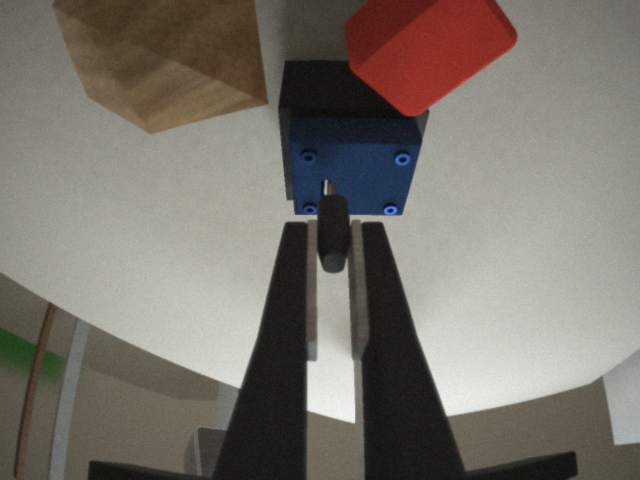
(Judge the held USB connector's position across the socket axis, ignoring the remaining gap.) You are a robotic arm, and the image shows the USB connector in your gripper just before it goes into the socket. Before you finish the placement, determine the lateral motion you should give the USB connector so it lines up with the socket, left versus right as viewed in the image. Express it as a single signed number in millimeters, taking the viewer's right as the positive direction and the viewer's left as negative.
-1.7 mm
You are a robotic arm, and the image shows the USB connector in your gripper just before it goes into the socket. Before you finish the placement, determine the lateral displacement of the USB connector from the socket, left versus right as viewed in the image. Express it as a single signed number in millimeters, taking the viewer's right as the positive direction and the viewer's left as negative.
+1.7 mm
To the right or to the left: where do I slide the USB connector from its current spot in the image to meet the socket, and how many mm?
To the left, 1.7 mm
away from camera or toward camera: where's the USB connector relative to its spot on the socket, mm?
toward camera, 6.0 mm
